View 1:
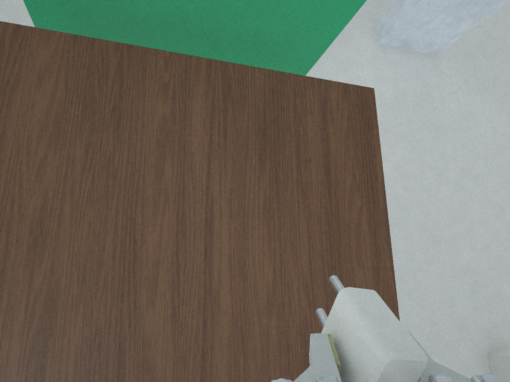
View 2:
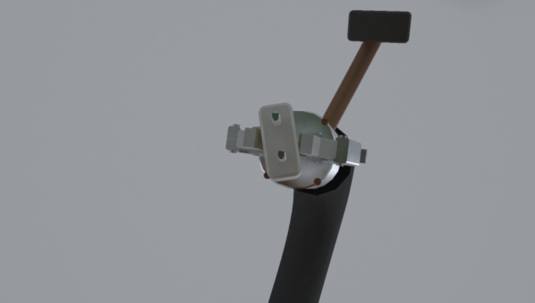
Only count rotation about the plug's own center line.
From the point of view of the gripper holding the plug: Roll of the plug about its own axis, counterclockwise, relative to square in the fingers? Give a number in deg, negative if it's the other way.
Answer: -16

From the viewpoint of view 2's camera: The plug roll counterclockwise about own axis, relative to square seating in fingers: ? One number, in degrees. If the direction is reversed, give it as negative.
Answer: +16

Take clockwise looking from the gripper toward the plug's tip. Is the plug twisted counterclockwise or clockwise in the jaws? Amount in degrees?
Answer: 16° clockwise

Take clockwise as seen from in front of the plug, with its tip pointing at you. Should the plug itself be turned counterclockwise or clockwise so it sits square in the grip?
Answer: clockwise
